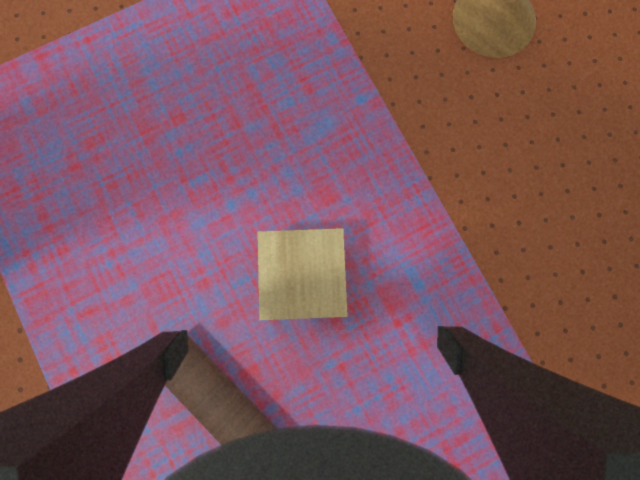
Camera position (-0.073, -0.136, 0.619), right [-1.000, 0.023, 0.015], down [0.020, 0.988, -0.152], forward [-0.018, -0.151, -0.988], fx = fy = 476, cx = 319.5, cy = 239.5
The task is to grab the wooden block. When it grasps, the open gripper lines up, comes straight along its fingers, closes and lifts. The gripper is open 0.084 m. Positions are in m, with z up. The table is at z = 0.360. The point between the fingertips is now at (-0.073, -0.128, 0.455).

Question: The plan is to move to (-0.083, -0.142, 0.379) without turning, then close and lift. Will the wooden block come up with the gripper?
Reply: Yes

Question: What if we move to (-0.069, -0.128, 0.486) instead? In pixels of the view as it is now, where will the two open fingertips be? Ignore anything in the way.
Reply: (144, 347) and (453, 342)

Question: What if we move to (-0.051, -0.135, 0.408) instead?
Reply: (166, 318) and (358, 315)

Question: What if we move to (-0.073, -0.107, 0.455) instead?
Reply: (187, 406) and (440, 401)

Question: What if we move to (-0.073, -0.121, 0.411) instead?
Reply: (214, 349) and (411, 346)

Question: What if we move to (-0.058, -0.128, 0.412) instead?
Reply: (177, 335) and (375, 332)

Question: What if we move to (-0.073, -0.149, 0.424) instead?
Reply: (208, 281) and (414, 278)

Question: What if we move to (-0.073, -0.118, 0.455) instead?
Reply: (187, 369) and (438, 364)

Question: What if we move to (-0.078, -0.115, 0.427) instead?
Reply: (219, 370) and (434, 366)
